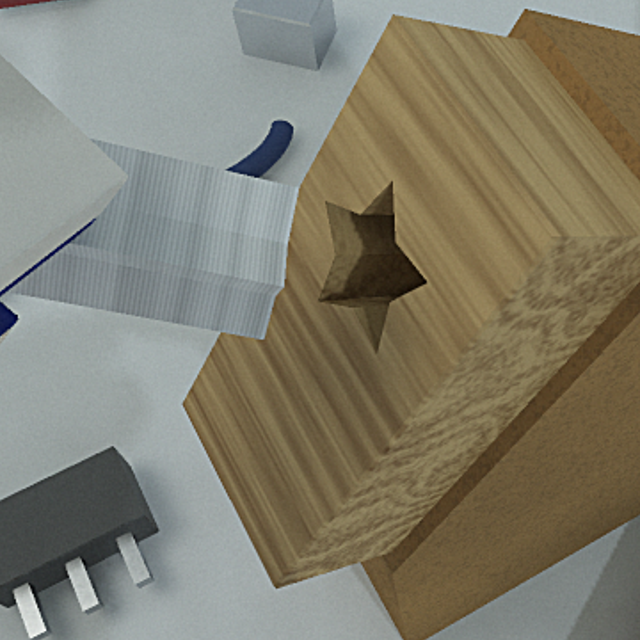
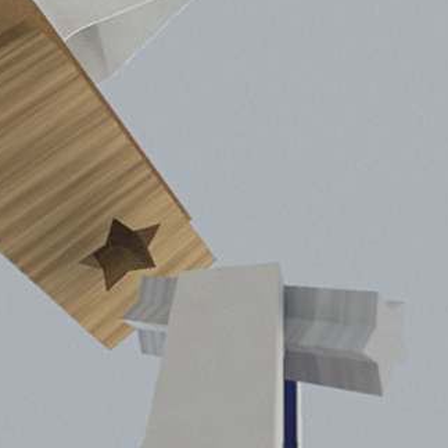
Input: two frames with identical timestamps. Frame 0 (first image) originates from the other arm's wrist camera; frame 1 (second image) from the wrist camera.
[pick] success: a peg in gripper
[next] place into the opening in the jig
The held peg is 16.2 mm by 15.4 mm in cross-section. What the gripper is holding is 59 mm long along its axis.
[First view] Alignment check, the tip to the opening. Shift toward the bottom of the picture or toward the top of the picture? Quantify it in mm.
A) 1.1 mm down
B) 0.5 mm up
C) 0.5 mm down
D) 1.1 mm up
A

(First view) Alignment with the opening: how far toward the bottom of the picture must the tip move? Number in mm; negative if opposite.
1.1

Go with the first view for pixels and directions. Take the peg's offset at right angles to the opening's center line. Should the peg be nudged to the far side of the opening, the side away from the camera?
Yes

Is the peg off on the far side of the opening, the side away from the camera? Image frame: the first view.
No

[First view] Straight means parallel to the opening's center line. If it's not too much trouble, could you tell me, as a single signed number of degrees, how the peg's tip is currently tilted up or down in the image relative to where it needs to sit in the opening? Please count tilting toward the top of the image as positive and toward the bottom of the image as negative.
-14.2°

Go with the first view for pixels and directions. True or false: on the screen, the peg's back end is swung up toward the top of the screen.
True

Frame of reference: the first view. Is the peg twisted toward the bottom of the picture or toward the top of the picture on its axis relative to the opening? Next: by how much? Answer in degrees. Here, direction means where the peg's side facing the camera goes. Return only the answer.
11.2° down

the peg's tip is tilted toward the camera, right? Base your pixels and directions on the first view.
yes

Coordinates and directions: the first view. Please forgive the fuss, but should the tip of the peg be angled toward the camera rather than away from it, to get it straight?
No
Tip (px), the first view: [279, 258]
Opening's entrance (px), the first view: [366, 264]
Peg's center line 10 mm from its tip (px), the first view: [178, 236]
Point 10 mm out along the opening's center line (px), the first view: [296, 267]
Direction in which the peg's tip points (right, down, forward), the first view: [0.94, 0.17, 0.30]
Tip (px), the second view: [151, 311]
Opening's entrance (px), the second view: [124, 252]
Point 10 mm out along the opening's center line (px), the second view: [140, 276]
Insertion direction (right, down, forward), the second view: [-0.60, -0.35, 0.71]
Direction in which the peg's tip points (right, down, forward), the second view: [-0.82, 0.11, 0.56]
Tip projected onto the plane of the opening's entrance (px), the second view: [124, 271]
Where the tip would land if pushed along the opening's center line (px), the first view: [395, 254]
